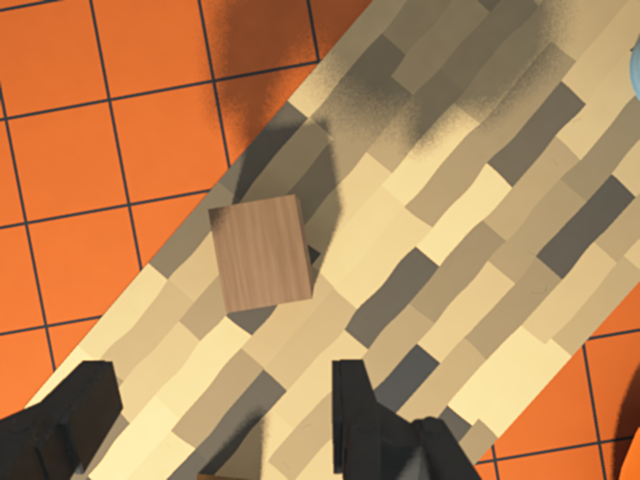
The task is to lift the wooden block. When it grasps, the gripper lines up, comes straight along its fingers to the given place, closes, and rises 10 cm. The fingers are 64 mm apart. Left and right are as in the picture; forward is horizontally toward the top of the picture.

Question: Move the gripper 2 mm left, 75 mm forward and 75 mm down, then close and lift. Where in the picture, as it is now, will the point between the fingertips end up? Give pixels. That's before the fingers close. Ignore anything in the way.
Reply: (258, 169)

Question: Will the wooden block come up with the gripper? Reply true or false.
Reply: false

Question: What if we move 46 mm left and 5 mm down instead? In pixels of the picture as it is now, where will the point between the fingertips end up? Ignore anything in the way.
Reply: (82, 377)

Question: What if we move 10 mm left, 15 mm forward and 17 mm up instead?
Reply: (169, 350)

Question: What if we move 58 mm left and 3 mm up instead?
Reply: (25, 387)

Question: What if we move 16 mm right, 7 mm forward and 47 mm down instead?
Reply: (290, 324)

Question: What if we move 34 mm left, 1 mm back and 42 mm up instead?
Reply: (1, 469)

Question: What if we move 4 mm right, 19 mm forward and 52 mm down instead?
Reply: (262, 293)

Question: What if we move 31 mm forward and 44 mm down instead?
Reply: (250, 268)
